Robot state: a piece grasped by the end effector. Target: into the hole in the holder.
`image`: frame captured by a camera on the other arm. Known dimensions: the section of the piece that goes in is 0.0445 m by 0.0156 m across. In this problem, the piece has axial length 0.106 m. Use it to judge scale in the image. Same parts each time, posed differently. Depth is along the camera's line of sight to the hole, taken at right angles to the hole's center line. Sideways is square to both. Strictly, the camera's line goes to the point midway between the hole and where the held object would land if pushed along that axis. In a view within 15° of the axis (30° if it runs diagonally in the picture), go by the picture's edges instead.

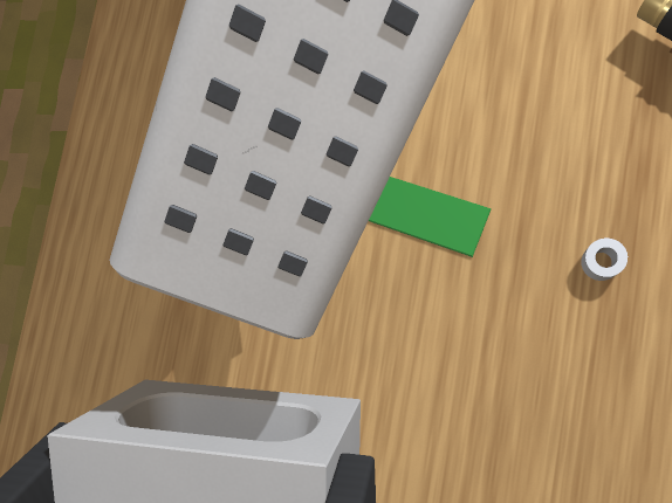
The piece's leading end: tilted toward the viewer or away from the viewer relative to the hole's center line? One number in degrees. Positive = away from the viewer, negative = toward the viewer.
18
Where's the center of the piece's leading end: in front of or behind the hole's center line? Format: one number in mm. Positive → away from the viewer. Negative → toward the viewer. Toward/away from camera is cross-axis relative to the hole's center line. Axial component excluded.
-8
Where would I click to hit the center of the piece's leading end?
(218, 298)
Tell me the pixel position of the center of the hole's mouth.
(219, 414)

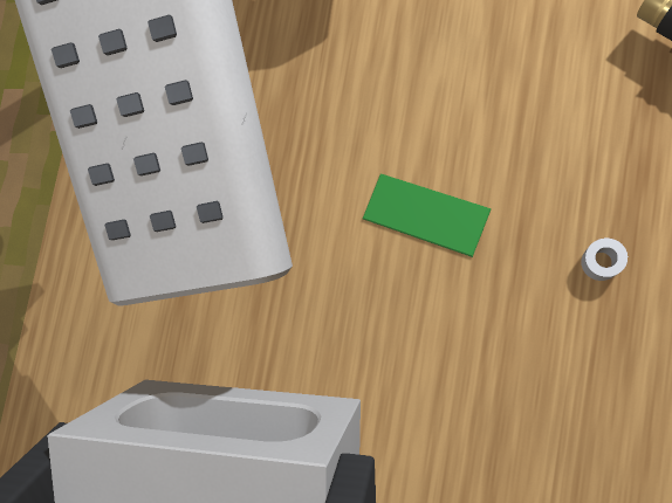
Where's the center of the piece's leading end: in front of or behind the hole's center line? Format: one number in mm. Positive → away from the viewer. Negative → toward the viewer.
3
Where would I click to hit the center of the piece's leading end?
(202, 288)
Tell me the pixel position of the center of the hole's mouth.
(219, 414)

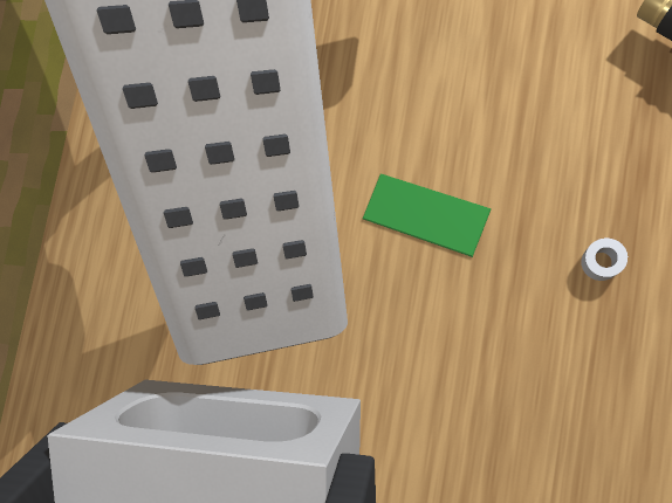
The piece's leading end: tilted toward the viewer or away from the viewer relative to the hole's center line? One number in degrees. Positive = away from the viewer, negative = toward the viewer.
22
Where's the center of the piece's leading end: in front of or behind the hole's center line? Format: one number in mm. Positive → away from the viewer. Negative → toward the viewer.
13
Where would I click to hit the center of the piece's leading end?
(266, 336)
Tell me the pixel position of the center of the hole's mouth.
(219, 414)

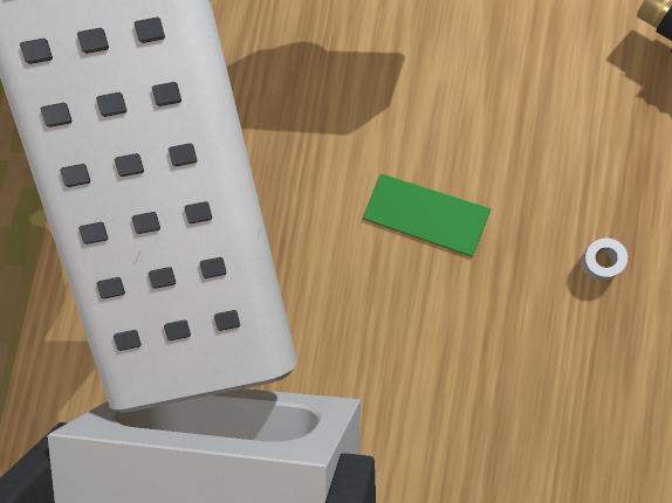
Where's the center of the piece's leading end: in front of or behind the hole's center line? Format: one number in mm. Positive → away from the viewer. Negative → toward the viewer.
2
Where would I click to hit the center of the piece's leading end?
(207, 387)
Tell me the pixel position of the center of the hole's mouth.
(219, 414)

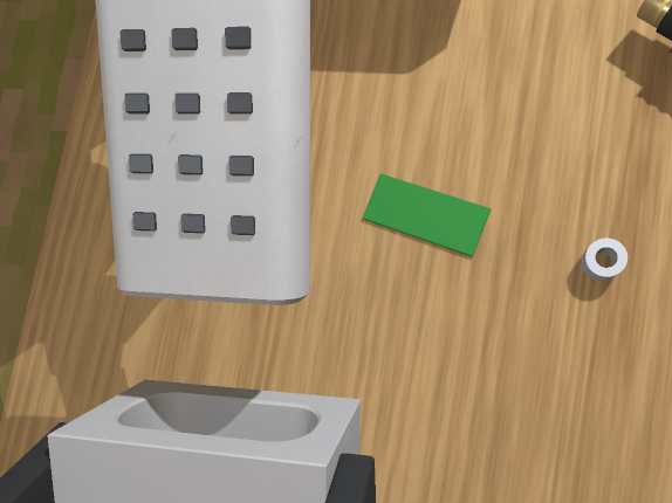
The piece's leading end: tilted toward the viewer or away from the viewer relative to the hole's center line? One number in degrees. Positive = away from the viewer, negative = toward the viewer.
0
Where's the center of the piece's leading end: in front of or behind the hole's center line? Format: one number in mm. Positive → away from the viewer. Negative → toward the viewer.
0
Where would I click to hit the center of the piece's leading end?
(214, 295)
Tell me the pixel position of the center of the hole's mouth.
(219, 414)

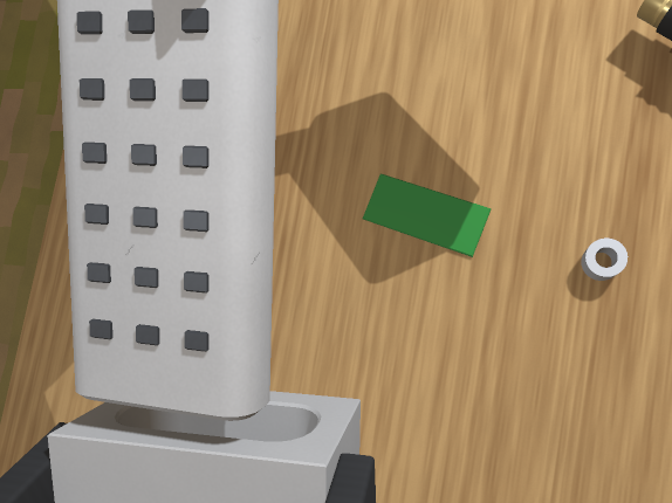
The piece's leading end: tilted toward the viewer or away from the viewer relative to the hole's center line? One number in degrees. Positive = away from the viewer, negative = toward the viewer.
-1
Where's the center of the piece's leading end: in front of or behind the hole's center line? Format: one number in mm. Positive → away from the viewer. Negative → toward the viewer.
-4
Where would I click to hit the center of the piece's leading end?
(173, 399)
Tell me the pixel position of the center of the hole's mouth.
(219, 414)

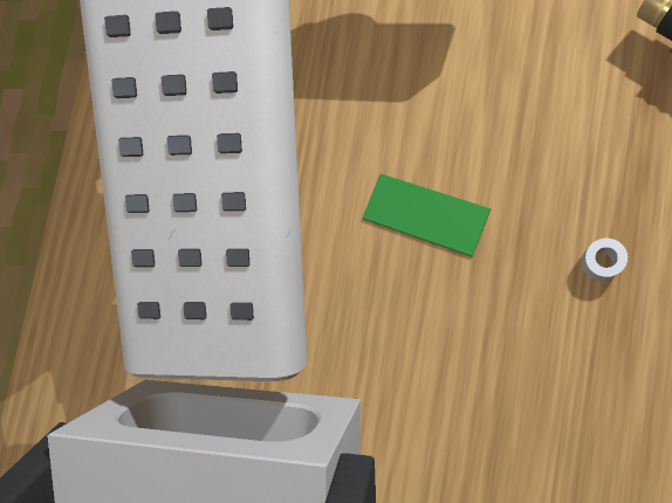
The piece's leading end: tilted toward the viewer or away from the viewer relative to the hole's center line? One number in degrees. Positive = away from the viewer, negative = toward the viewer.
-1
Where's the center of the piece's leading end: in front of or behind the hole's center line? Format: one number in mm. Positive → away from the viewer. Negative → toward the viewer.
4
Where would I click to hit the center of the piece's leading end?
(217, 370)
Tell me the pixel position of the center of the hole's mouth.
(219, 414)

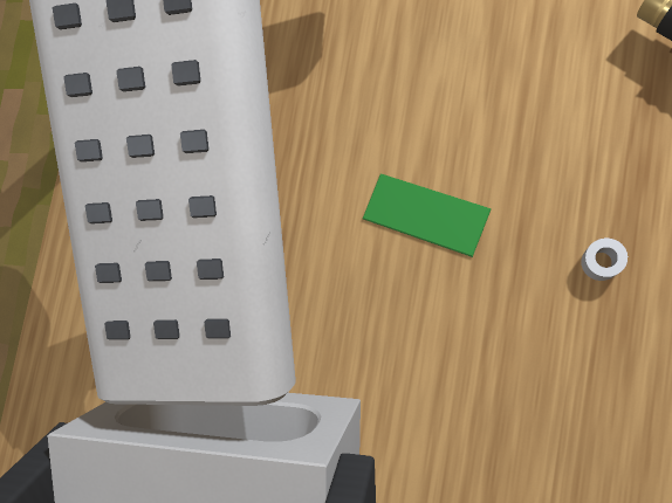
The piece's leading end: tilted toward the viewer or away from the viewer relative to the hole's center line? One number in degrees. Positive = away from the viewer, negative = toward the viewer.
-2
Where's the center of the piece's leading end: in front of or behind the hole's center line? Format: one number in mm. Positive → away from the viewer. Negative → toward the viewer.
-7
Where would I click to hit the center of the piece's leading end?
(198, 393)
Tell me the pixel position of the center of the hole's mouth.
(219, 414)
